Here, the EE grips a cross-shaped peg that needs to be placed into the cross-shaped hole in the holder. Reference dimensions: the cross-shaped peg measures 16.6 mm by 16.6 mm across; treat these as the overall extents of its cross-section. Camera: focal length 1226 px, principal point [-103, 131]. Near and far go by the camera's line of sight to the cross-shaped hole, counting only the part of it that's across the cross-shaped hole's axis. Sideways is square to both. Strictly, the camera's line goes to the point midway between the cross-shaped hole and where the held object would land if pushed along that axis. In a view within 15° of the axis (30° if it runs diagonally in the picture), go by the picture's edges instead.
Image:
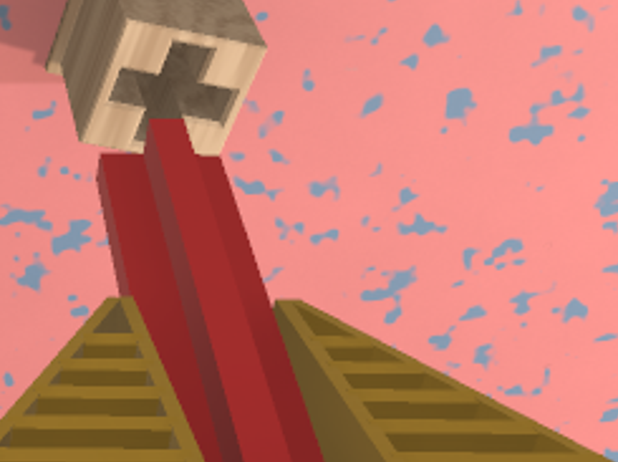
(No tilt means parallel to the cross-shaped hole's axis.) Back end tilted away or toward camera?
away
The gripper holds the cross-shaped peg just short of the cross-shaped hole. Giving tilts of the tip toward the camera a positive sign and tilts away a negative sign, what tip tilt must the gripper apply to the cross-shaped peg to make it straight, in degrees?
-3°
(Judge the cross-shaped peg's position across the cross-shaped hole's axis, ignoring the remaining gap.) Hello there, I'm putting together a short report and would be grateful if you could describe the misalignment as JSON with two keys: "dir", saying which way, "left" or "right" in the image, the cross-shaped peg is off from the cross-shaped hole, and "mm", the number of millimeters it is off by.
{"dir": "left", "mm": 5.1}
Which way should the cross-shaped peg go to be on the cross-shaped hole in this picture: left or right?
right
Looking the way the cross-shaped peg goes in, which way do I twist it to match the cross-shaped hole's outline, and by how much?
Clockwise, 12°
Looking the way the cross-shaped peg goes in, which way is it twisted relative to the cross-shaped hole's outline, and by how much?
Counterclockwise, 12°
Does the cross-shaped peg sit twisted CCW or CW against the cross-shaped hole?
It sits twisted 12° CCW.
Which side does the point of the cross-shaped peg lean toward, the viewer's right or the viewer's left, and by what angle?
The viewer's right, 2°
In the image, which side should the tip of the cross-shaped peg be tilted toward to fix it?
Left
